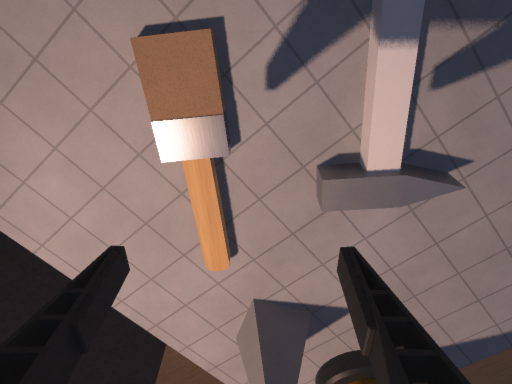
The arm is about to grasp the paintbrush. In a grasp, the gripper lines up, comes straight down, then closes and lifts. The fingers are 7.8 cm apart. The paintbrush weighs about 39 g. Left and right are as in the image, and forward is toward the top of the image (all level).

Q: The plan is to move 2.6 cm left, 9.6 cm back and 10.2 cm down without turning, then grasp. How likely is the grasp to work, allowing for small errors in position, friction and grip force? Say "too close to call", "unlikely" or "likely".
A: unlikely

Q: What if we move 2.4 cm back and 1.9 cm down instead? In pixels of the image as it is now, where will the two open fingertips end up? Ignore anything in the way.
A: (152, 272) and (323, 273)

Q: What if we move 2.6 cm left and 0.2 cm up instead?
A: (55, 261) and (268, 262)

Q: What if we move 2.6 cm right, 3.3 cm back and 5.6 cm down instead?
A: (219, 239) and (356, 240)
